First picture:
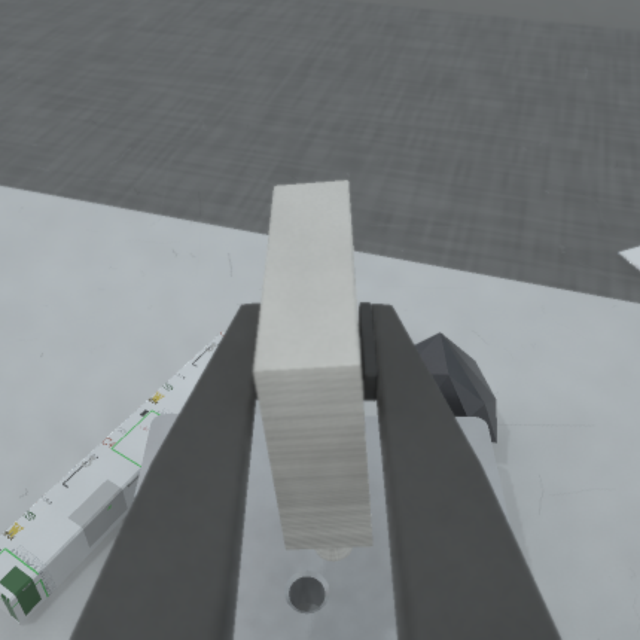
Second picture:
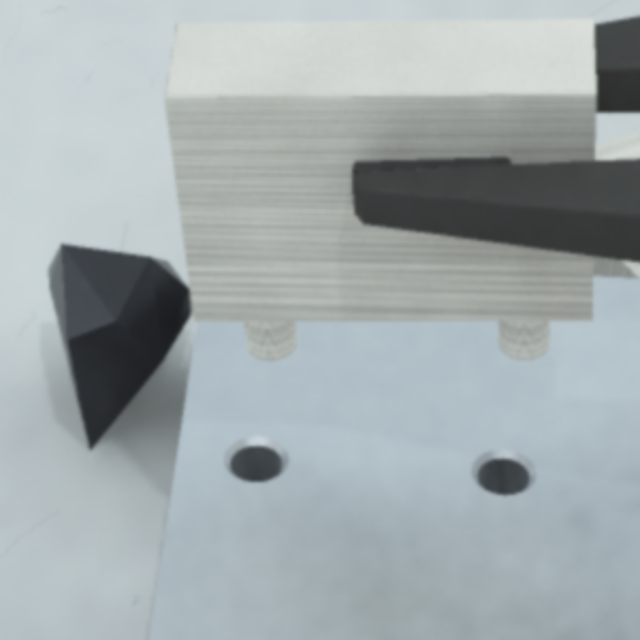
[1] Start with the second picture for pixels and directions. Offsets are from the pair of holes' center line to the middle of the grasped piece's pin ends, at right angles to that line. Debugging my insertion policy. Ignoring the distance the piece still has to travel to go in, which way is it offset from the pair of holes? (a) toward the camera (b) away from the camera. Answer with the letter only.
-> b
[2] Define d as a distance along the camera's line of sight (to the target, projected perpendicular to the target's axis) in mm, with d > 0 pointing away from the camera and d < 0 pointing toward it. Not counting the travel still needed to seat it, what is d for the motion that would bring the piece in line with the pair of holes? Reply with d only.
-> -6.1
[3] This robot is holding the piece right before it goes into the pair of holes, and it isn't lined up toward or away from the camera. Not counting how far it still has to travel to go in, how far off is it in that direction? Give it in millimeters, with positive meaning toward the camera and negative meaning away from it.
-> -6.1 mm
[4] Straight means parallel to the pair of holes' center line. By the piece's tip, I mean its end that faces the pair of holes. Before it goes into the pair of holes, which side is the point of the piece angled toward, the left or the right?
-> It's angled toward the right.
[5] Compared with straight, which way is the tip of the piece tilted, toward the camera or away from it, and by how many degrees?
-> Away from the camera, 5°
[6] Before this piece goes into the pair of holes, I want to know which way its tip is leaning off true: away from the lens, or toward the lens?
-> Away from the lens
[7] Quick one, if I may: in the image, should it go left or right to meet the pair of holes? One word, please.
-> left
